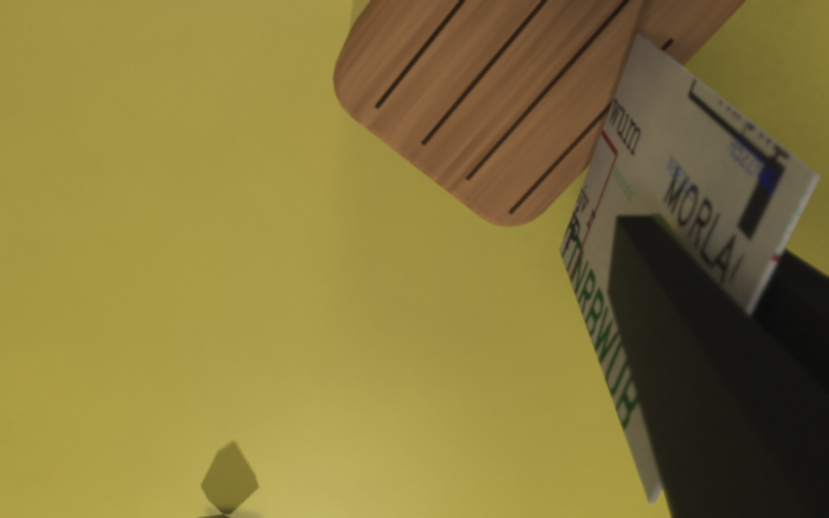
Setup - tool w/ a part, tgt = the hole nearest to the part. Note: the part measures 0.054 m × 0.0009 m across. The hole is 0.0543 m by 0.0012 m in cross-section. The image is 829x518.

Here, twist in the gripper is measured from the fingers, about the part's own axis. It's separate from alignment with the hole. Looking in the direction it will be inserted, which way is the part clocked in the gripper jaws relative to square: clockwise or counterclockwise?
Clockwise
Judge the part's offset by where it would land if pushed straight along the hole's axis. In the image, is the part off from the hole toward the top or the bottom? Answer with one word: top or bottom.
bottom
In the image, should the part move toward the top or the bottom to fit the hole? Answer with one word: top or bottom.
top
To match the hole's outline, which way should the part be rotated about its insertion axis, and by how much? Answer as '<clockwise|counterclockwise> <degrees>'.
clockwise 26
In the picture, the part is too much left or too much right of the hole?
Too much right
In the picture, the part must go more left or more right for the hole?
More left
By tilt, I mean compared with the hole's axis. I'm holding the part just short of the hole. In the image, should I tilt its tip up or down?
Down
